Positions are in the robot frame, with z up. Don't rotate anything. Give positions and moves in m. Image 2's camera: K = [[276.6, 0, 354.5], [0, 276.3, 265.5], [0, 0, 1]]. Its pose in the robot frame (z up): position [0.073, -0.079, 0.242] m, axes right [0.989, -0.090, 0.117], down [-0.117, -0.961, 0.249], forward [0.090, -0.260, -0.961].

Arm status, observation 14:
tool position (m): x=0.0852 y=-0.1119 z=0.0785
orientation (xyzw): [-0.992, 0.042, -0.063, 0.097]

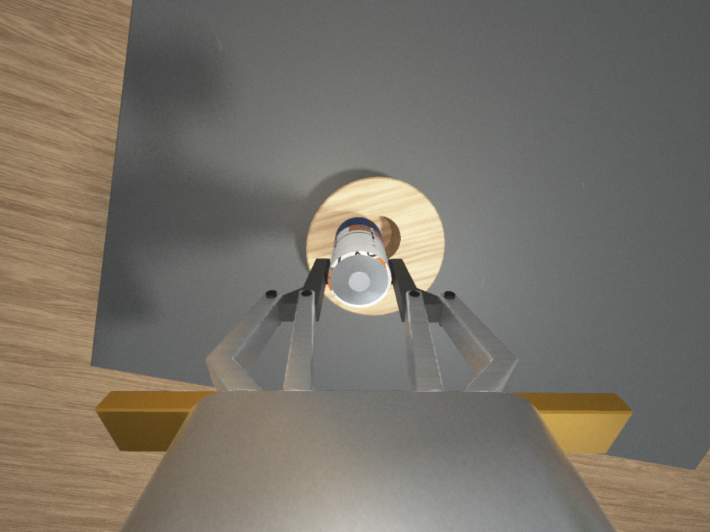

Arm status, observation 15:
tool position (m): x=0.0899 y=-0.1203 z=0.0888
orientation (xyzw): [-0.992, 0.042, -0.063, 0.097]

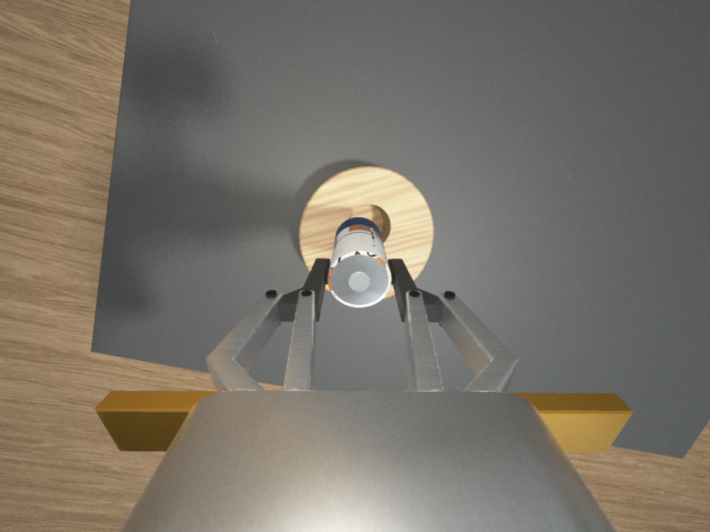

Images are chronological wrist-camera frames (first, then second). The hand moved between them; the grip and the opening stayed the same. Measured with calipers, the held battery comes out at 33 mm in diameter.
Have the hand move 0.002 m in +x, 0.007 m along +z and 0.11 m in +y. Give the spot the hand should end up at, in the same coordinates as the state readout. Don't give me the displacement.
x=0.0919 y=-0.0103 z=0.0958

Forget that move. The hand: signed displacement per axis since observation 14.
x=0.0047 y=-0.0084 z=0.0103
